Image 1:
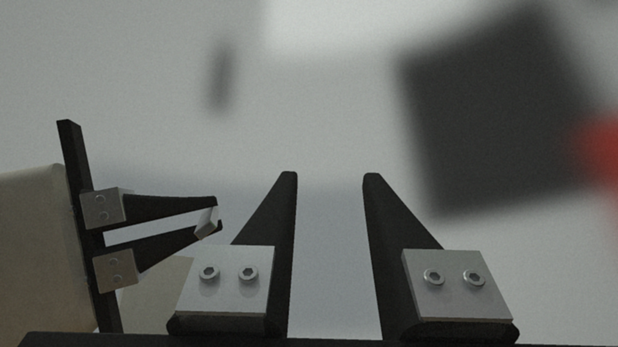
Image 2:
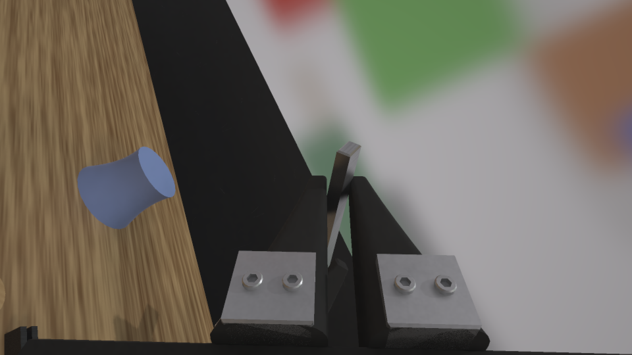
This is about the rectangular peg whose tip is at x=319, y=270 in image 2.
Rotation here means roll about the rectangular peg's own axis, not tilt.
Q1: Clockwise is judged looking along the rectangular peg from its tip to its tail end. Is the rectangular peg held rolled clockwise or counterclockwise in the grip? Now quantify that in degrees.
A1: Counterclockwise, 27 deg
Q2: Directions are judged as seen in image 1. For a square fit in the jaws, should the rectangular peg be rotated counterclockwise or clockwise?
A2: Clockwise
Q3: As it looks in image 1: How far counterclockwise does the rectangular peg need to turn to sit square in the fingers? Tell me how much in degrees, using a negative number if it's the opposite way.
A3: -27
